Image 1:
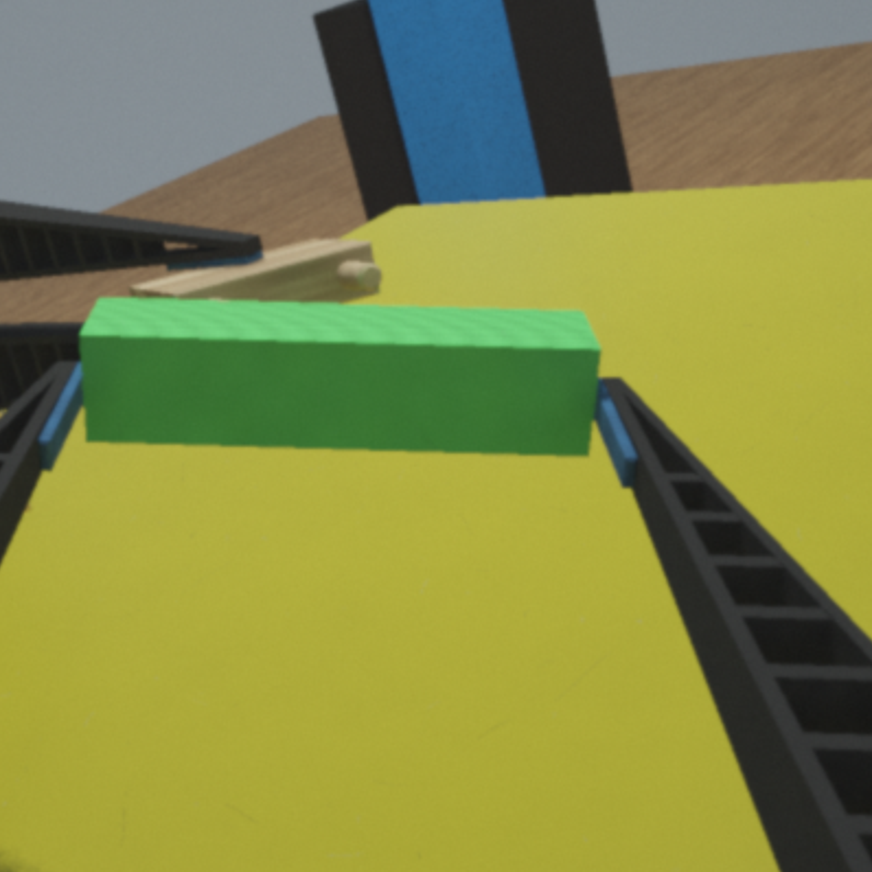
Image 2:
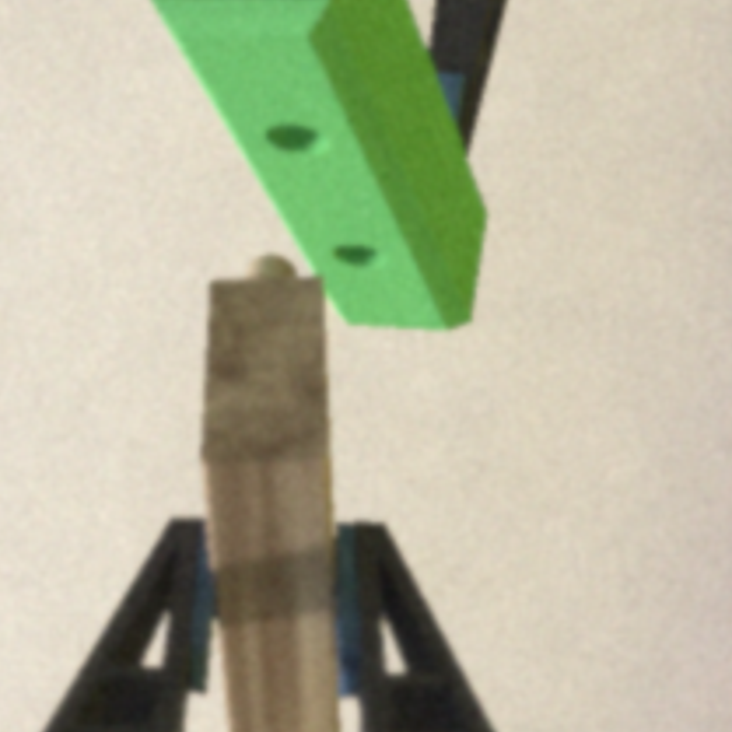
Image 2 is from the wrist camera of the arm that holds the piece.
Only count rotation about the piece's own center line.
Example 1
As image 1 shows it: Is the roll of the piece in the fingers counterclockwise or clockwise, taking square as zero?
Clockwise

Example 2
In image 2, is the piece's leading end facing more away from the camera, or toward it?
Away
